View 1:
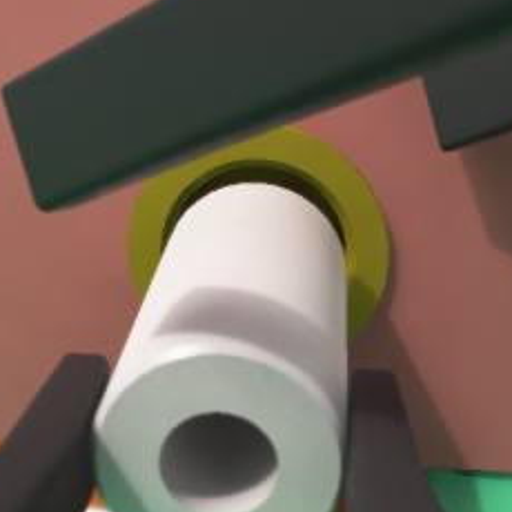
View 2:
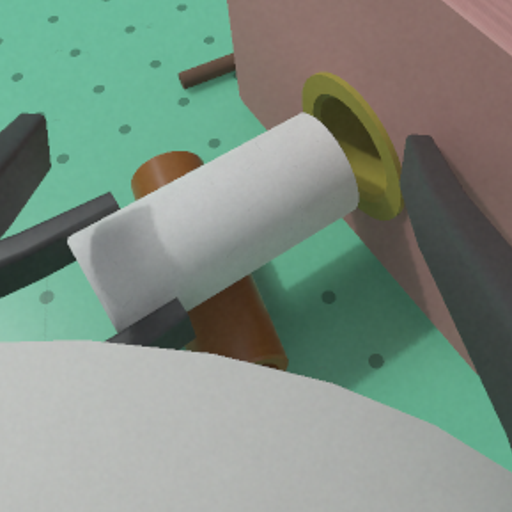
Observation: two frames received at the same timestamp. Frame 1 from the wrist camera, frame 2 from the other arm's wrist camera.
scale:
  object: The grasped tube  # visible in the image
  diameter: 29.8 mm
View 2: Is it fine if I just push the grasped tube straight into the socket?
Yes. It's lined up and straight, so slide it straight in.
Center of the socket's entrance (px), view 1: (258, 255)
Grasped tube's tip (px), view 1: (255, 271)
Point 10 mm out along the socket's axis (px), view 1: (254, 275)
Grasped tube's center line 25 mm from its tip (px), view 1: (245, 328)
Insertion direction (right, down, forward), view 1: [-0.01, -0.45, 0.90]
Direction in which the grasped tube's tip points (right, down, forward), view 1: [-0.01, -0.45, 0.90]
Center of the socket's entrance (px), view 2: (348, 149)
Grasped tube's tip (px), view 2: (325, 162)
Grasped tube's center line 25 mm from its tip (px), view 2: (246, 207)
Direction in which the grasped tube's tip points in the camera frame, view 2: [0.82, -0.46, 0.33]
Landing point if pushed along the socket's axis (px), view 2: (348, 149)
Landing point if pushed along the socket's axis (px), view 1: (258, 256)
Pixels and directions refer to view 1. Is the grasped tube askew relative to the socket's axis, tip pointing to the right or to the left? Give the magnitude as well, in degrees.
0.1 degrees right
